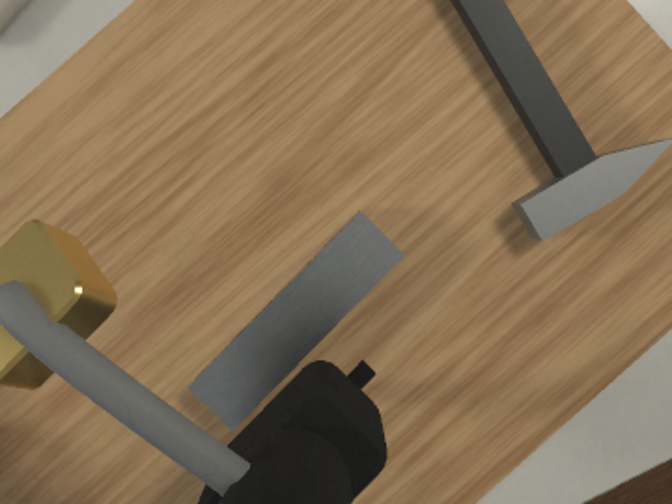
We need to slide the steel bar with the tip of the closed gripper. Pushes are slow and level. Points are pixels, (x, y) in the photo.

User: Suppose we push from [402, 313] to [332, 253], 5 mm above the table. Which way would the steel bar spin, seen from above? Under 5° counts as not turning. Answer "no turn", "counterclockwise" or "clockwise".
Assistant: counterclockwise
